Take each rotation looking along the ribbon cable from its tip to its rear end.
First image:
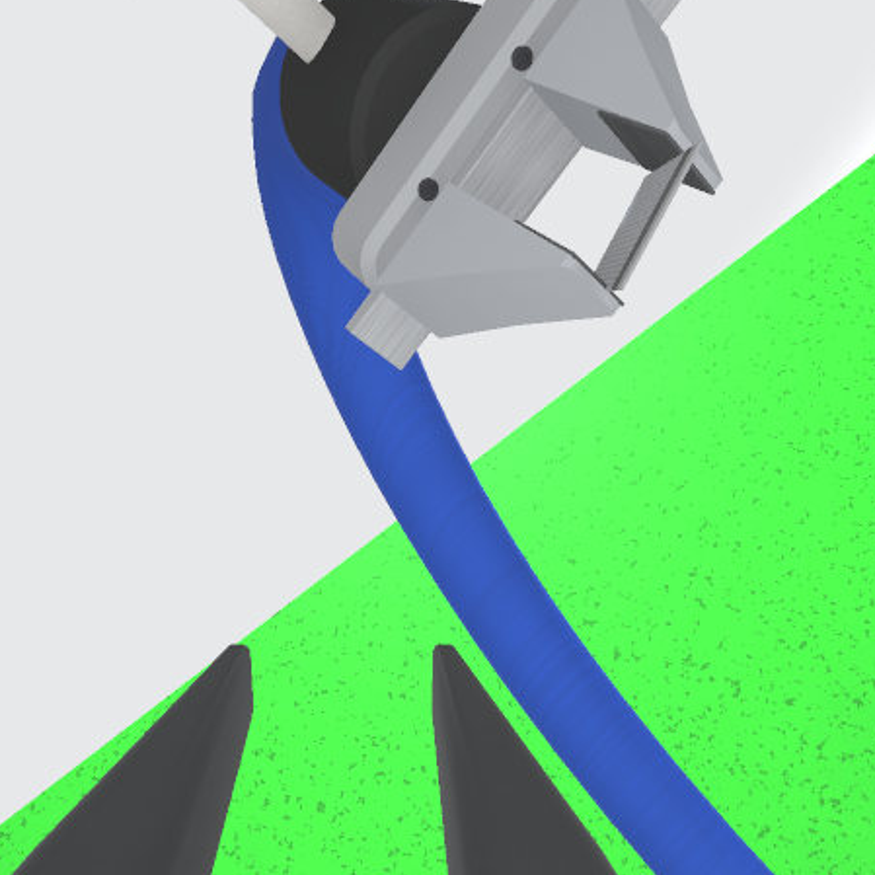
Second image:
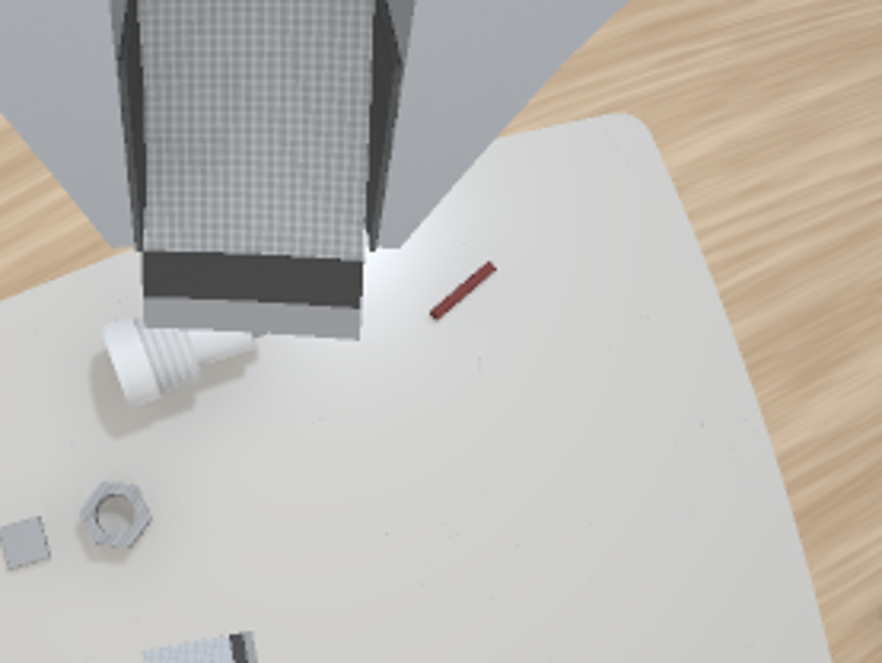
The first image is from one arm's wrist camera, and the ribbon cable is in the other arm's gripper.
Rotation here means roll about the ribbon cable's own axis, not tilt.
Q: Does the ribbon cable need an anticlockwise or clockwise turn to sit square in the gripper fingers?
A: Clockwise
